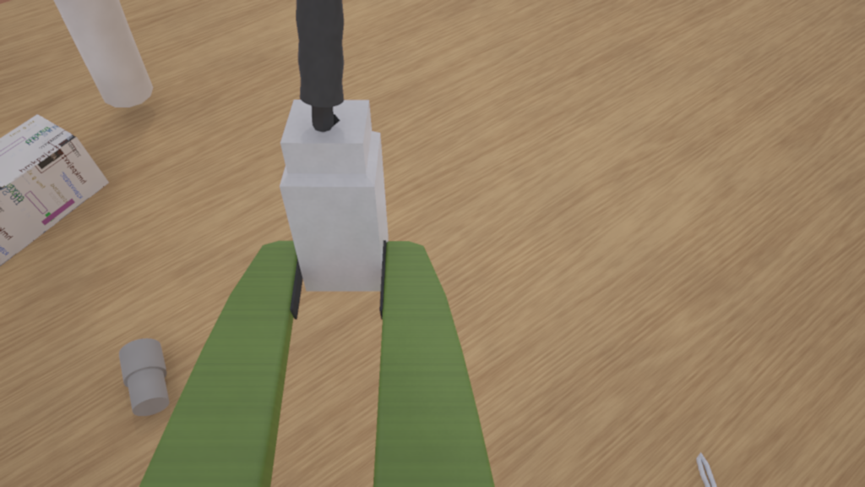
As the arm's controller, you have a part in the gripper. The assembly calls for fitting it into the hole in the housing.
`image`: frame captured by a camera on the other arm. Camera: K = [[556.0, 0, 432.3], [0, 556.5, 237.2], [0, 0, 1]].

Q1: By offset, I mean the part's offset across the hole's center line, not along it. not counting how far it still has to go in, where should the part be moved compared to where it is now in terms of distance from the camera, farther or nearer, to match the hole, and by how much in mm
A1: farther, 2.8 mm
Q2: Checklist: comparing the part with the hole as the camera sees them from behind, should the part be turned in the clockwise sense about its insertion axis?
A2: No
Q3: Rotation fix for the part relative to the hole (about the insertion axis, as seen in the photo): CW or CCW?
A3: CCW
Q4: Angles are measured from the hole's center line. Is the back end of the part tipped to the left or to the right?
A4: right
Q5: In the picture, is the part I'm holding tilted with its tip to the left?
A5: Yes
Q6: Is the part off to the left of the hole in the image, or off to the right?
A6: It's off to the left.
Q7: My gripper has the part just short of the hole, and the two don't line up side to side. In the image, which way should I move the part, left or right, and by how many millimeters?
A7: Right, 0.9 mm
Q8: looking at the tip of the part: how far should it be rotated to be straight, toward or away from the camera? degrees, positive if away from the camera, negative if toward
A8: +6°
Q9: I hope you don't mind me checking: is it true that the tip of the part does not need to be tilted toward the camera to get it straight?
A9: Yes
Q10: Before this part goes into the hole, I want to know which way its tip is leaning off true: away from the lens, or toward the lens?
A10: Toward the lens
